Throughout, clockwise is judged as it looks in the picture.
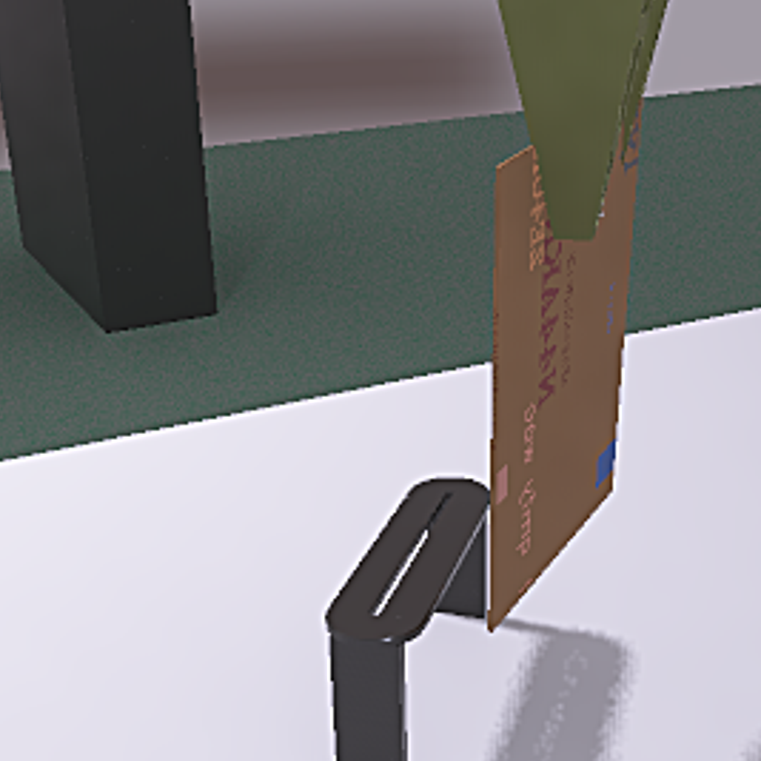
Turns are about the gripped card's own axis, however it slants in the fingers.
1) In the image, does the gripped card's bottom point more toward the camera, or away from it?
away
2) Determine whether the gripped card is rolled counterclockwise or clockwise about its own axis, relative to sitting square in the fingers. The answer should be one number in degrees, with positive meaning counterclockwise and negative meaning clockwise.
-15
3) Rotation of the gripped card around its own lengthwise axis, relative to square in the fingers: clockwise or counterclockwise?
clockwise
